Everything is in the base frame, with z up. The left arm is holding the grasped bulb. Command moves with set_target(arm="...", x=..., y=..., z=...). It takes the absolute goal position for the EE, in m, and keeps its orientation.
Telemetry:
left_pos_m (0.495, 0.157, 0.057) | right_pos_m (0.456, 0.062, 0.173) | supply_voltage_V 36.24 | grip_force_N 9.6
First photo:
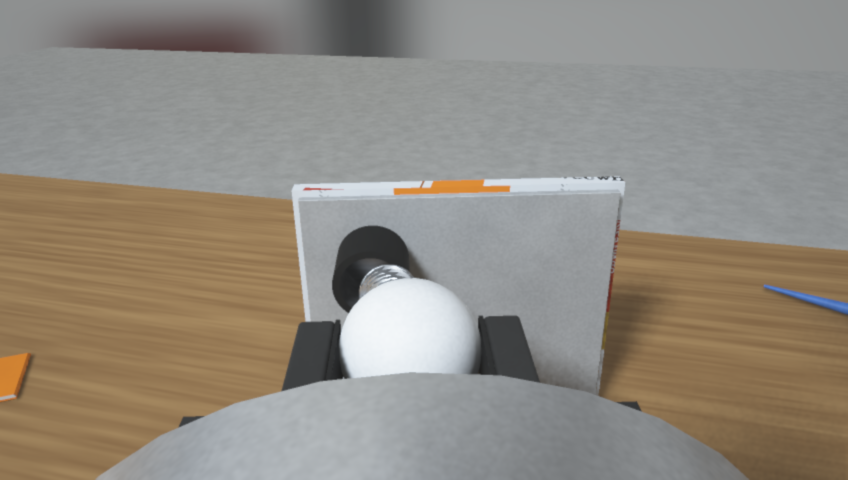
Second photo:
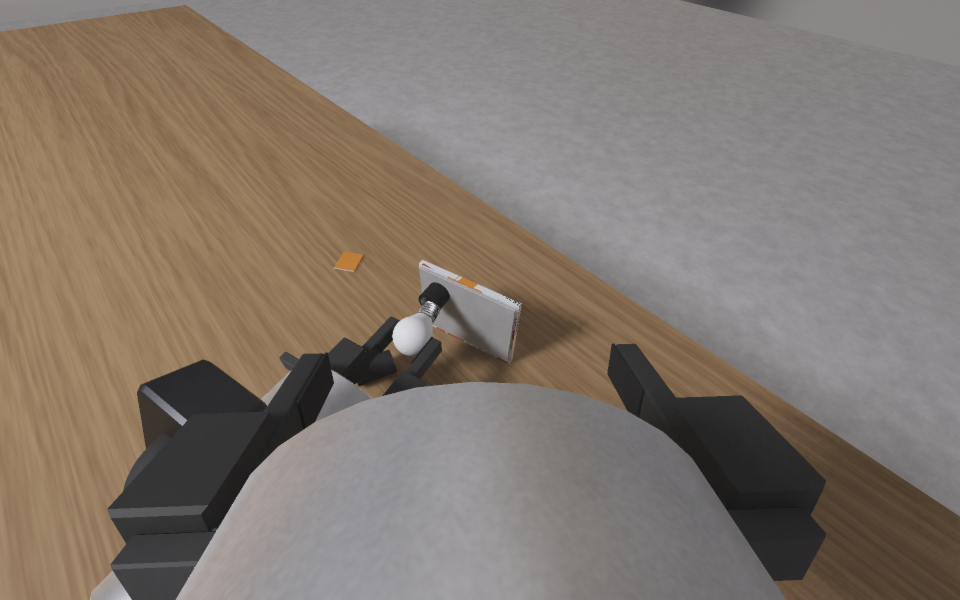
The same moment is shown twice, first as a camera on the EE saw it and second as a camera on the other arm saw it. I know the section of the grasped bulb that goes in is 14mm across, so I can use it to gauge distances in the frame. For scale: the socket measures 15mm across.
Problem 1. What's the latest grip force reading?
9.6 N
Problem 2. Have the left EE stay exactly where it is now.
set_target(arm="left", x=0.495, y=0.157, z=0.057)
